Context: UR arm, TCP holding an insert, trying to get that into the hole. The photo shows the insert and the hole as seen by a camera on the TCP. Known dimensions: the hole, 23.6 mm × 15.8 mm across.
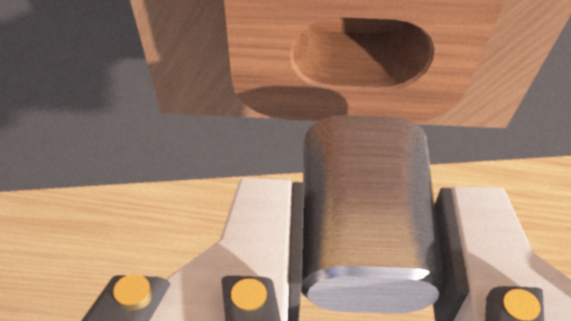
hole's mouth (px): (361, 57)
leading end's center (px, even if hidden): (364, 139)
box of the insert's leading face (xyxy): [310, 115, 418, 160]
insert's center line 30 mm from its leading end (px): (372, 290)
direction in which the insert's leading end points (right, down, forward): [0.03, -0.84, 0.54]
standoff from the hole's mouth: 11.2 mm
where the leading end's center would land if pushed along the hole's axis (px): (362, 90)
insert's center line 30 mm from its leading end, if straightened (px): (368, 298)
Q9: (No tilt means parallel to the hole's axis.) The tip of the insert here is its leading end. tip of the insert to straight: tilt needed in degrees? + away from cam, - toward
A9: -5°
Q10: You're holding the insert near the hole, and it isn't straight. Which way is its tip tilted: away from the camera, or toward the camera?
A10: away
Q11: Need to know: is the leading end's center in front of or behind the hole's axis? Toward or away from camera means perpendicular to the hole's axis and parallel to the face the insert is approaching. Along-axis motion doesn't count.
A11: behind
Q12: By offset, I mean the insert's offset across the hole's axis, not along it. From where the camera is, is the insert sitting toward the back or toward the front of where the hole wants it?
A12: back
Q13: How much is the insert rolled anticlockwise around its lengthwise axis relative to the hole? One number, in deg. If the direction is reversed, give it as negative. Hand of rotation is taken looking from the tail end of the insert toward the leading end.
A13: 0
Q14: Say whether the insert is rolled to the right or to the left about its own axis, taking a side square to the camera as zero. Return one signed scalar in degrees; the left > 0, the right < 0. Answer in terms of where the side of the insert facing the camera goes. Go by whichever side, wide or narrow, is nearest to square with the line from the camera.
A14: -10
